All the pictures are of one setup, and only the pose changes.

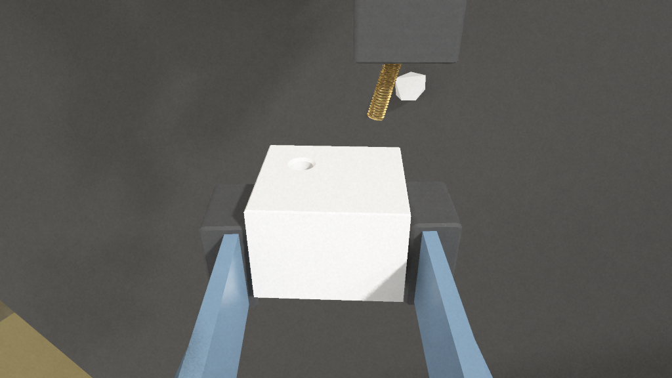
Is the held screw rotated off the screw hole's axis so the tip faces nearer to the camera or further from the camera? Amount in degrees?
Further, 1°

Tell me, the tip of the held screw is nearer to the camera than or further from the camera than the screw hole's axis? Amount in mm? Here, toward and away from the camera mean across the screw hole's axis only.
Further, 20.0 mm

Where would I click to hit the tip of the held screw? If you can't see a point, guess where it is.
(375, 117)

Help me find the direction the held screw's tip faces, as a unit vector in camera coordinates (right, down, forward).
[-0.25, 0.82, 0.51]

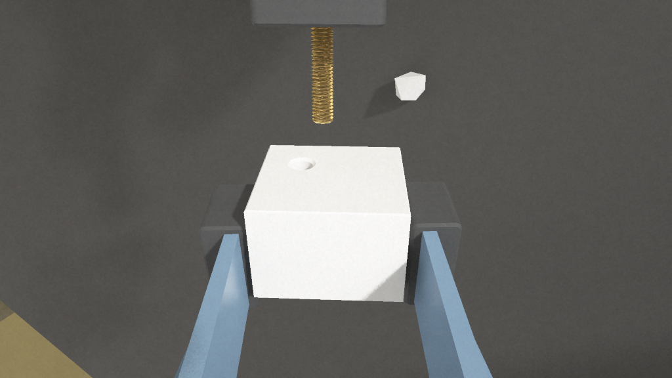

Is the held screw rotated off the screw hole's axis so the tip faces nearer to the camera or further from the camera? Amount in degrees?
Nearer, 6°

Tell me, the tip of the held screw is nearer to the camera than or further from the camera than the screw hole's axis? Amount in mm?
Further, 0.3 mm

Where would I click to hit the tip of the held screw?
(322, 120)

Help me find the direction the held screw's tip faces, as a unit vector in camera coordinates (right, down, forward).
[0.00, 0.91, 0.42]

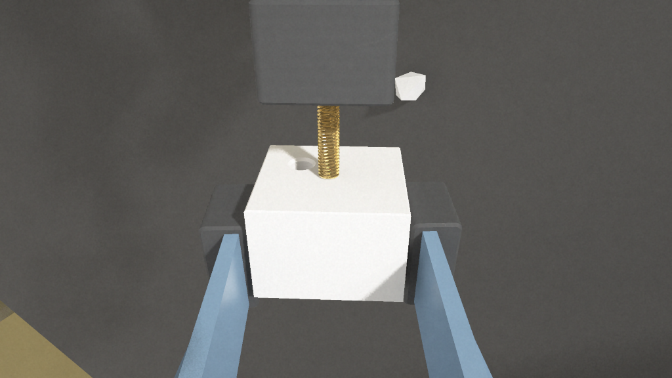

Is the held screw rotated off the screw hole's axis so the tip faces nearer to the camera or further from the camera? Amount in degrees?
Nearer, 1°

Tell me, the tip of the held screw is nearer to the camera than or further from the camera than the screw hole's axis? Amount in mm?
Nearer, 5.1 mm

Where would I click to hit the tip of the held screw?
(328, 174)

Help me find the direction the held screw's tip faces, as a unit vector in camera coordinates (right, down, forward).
[0.00, 0.87, 0.49]
